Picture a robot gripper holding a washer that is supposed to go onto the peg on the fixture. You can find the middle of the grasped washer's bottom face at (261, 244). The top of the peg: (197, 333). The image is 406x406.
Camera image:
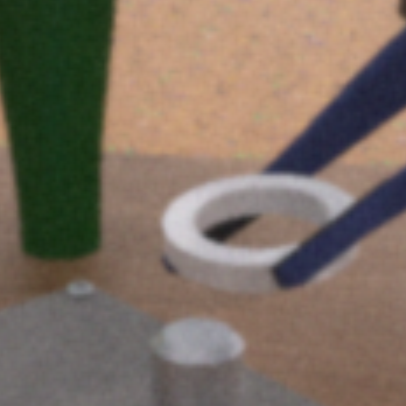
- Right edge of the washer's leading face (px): (360, 241)
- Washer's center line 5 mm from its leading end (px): (261, 219)
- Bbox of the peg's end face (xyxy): [161, 318, 232, 349]
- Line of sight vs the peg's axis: 64°
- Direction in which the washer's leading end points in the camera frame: [0.09, 0.80, 0.59]
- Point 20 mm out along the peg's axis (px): (198, 228)
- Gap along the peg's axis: 13.7 mm
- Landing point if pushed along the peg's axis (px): (259, 314)
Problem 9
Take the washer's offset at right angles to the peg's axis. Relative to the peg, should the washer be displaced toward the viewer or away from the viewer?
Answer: Toward the viewer
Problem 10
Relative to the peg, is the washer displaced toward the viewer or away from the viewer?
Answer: Away from the viewer
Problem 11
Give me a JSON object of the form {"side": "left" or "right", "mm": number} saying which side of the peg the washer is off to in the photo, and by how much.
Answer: {"side": "right", "mm": 11.1}
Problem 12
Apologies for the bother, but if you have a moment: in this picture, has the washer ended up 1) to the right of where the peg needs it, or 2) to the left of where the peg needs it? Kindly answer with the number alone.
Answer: 1
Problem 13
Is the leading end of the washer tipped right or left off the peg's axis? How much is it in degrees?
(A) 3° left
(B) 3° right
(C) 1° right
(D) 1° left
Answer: B
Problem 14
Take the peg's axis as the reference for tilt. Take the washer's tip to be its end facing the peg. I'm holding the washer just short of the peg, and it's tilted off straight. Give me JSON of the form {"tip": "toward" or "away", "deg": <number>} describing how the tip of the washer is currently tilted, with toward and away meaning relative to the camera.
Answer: {"tip": "away", "deg": 6}
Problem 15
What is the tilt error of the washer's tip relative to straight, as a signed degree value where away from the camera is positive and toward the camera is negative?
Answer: +6°
